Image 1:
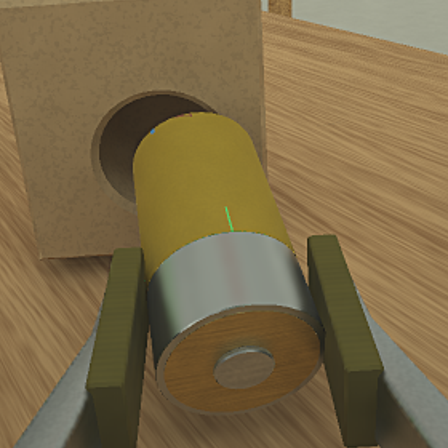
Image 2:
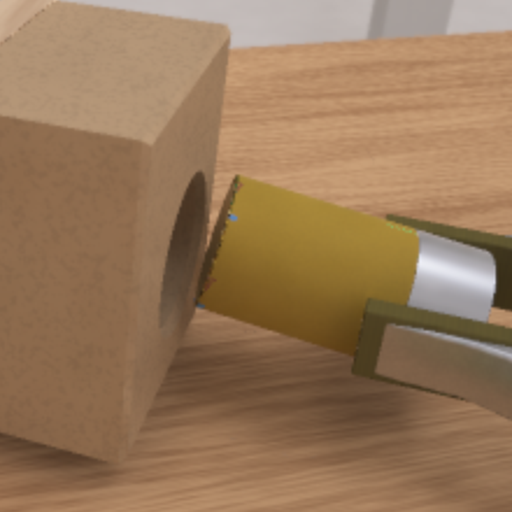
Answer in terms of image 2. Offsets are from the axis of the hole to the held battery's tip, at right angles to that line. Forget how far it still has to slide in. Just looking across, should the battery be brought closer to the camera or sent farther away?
closer
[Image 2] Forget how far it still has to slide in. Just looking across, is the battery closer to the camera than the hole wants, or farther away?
farther away
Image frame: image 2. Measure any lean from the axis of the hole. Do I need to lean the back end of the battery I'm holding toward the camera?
Yes.
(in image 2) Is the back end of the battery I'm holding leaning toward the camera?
No.
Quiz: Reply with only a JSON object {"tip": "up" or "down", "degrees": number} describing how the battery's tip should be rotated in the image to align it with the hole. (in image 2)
{"tip": "down", "degrees": 5.7}
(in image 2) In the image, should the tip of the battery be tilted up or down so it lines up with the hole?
down
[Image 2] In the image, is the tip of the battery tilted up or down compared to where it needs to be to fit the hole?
up
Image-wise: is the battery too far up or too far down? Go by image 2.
Too far up
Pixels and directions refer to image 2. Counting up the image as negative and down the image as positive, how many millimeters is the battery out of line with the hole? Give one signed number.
-5 mm
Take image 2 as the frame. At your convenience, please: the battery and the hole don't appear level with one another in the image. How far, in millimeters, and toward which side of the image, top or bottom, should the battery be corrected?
Toward the bottom, 5 mm
